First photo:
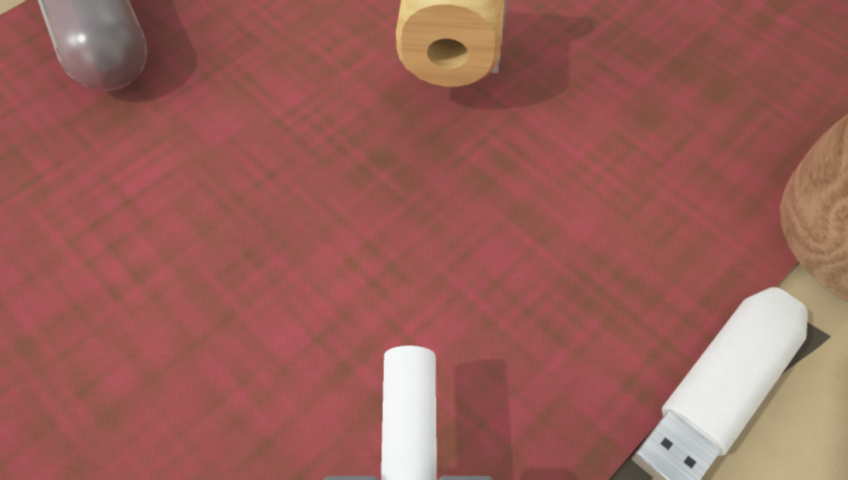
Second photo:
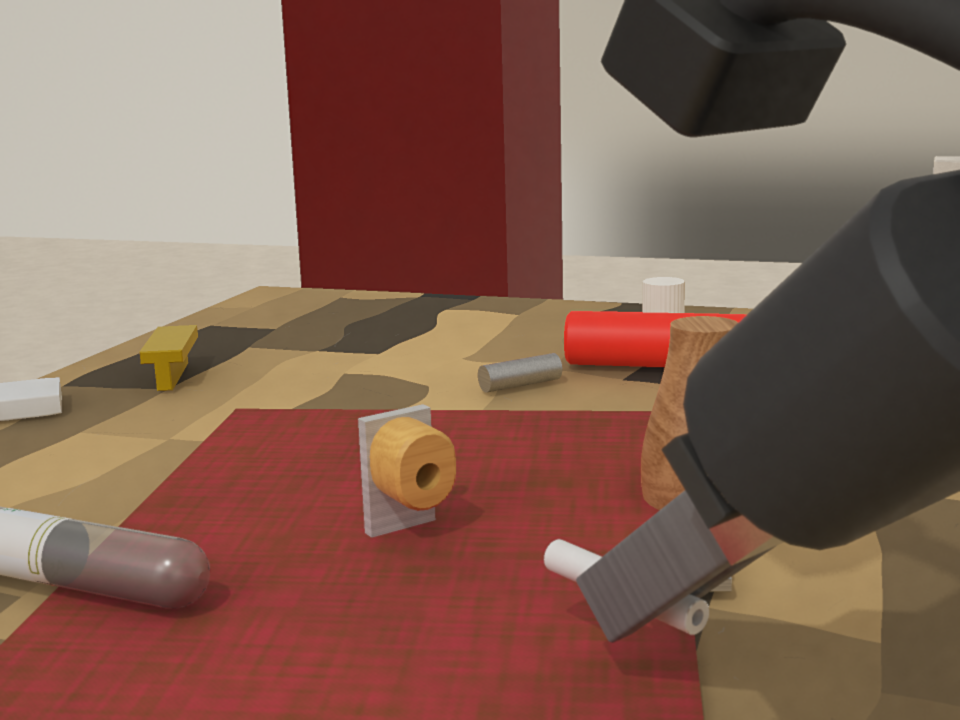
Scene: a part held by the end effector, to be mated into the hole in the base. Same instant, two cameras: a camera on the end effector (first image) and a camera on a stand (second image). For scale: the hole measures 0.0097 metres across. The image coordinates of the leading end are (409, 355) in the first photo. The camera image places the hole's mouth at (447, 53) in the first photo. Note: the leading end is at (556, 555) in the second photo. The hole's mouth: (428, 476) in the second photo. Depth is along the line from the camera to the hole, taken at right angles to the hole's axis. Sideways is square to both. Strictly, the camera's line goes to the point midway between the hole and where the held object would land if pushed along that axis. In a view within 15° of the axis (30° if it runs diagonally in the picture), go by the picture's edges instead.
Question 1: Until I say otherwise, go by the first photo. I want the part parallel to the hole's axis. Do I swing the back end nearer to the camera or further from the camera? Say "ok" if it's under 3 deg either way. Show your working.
Leading end at (409, 355)
20 mm back along its center line: (409, 465)
If it were straight, that would be at (396, 465)
The difference has a component of 0.4 px nearer to the camera
At about 1.35 px/mm, that's 0.4 / 1.35 = 0.3 mm
Its back end leans asin(0.3 / 20) = 1° that way, so its leading end points further from the camera
So: ok
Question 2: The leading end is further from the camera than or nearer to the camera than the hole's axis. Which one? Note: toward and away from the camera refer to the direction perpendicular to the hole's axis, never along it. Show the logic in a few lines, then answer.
The first photo: leading end at (409, 355), hole at (447, 53)
The second photo: leading end at (556, 555), hole at (428, 476)
Let g be the gap along the axis, d the offset away from the first photo's camera, and s the offset to the right in the first photo
s ≈ -0.3 mm
In the first photo it looks 54.8 mm out along the axis: 0.72 g + 0.69 d = 54.8
In the second photo it looks 1.8 mm across the axis (down is positive): 0.83 d - 0.56 s = 1.8
Solving: g = 74.2 mm, d = 2.0 mm
So: further
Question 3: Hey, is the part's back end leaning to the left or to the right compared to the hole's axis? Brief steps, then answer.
Leading end at (409, 355)
20 mm back along its center line: (409, 465)
If it were straight, that would be at (396, 465)
The difference has a component of 12.6 px to the right
At about 5.82 px/mm, that's 12.6 / 5.82 = 2.2 mm
Its back end leans asin(2.2 / 20) = 6° that way, so its leading end points to the left
So: right
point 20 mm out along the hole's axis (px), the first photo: (439, 120)
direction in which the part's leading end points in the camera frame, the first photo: [0.00, -0.86, 0.51]
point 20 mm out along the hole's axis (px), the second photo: (459, 493)
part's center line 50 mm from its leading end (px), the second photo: (685, 612)
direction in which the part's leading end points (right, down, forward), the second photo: [-0.63, -0.18, 0.76]
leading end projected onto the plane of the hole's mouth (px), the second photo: (427, 482)
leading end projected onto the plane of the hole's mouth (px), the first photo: (445, 59)
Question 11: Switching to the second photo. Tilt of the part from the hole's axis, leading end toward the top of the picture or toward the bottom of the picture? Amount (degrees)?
down, 4 deg
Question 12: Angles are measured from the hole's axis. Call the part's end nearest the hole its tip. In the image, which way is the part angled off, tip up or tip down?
Tip down
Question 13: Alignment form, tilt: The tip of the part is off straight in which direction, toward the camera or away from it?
The tip is off straight by 5° toward the camera.
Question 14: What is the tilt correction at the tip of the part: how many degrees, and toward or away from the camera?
5° away from the camera
